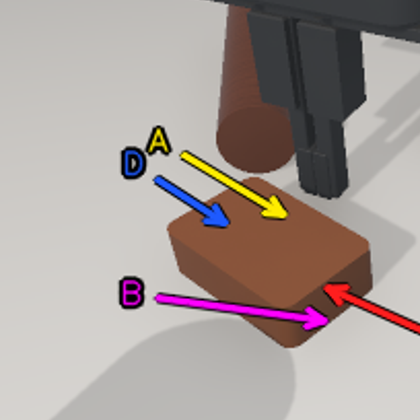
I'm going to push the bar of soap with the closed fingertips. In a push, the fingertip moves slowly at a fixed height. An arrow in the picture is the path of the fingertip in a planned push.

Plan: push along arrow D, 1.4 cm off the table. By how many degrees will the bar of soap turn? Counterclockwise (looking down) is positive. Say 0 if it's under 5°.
0

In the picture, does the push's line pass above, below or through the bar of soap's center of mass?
Through it

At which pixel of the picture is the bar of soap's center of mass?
(270, 256)

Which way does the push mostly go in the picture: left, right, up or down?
right

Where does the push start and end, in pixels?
From (157, 179) to (224, 222)
